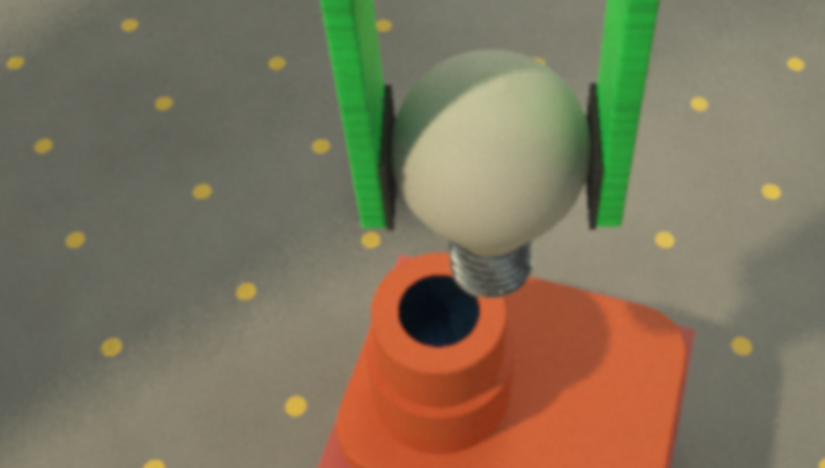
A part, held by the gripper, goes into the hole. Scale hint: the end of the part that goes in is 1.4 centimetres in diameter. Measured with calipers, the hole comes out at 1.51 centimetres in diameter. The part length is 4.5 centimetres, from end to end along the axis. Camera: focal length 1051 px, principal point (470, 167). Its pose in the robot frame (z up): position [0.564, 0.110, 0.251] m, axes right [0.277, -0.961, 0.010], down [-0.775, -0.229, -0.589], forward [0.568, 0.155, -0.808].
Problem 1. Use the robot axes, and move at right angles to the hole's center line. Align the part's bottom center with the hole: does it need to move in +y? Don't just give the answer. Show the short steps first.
Move right ≈ -9.0 mm, along [0.27, -0.96, 0.00]
Move away from the camera ≈ 1.4 mm, along [0.96, 0.27, 0.00]
y: -9.0 × -0.96 + 1.4 × 0.27 = 9.0 mm
Final answer: yes

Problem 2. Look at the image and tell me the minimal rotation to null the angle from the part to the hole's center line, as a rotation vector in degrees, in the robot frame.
[2, -1, 0]

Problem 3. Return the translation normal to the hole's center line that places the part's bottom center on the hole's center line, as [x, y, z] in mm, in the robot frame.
[-1.1, 9.1, 0.0]

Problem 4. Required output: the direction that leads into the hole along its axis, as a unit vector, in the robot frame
[0.00, 0.00, -1.00]

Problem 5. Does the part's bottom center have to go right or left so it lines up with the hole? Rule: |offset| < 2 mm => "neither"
left

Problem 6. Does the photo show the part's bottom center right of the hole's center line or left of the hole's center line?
right

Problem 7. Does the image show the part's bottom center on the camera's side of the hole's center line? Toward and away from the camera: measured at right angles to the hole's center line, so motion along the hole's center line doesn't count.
yes

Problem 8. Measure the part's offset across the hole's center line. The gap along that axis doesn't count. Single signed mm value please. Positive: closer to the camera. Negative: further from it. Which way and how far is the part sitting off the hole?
1.4
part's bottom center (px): (491, 264)
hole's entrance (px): (438, 310)
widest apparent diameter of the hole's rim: 83 px
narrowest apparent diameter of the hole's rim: 73 px
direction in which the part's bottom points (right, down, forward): [0.02, 0.60, 0.80]
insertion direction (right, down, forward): [-0.01, 0.59, 0.81]
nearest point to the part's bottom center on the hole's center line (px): (437, 257)
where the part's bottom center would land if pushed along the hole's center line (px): (488, 317)
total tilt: 2°
